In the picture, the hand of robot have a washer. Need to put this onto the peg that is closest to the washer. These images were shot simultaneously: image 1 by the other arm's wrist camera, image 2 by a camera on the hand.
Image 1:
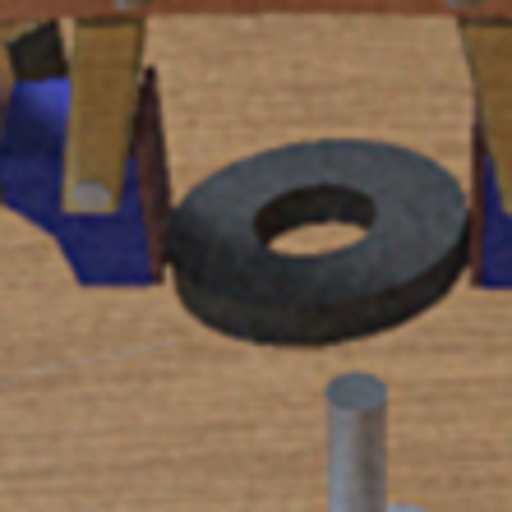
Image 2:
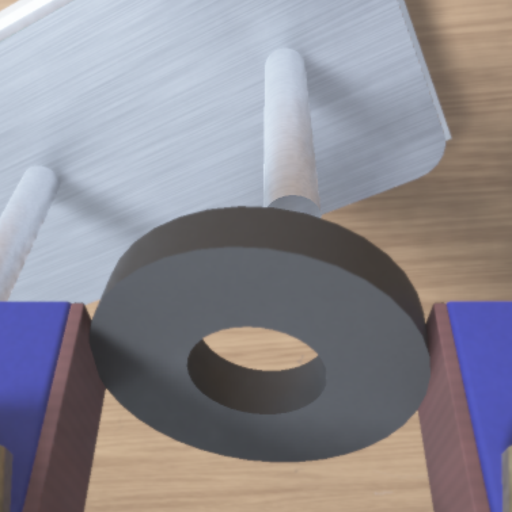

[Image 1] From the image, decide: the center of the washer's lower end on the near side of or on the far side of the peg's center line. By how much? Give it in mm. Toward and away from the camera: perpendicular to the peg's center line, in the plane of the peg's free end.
0 mm

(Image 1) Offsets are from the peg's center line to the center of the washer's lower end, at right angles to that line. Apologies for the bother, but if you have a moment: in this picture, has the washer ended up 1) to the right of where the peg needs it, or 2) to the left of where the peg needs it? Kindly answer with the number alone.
2

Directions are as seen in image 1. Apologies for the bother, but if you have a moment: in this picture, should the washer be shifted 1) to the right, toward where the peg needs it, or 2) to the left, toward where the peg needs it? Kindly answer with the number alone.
1

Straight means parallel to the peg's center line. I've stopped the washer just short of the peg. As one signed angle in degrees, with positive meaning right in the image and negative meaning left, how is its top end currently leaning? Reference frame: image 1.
-5.8°

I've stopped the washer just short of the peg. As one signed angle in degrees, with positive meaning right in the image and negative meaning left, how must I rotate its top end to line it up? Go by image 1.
5.8°
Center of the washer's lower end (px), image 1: (321, 259)
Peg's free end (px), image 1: (356, 391)
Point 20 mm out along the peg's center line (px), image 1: (354, 267)
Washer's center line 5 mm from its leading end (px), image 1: (316, 226)
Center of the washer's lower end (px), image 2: (262, 329)
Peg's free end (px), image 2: (292, 218)
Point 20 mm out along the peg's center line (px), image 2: (297, 321)
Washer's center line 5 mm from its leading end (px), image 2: (257, 363)
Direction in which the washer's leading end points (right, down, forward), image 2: [0.10, -0.65, 0.75]
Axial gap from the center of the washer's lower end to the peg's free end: 21 mm
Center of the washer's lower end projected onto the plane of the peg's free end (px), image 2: (263, 219)
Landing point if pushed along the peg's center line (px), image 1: (324, 391)
